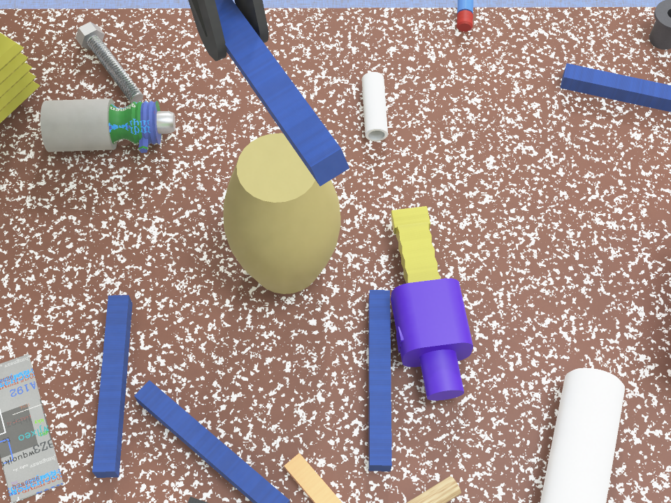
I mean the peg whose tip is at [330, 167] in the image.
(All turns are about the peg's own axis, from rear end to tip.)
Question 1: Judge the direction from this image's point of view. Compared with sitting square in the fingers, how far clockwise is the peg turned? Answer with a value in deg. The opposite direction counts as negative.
-14
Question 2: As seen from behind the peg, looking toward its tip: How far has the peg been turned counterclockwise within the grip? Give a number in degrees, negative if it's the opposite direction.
-14
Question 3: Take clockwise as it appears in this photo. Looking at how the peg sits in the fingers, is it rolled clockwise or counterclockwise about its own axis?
counterclockwise
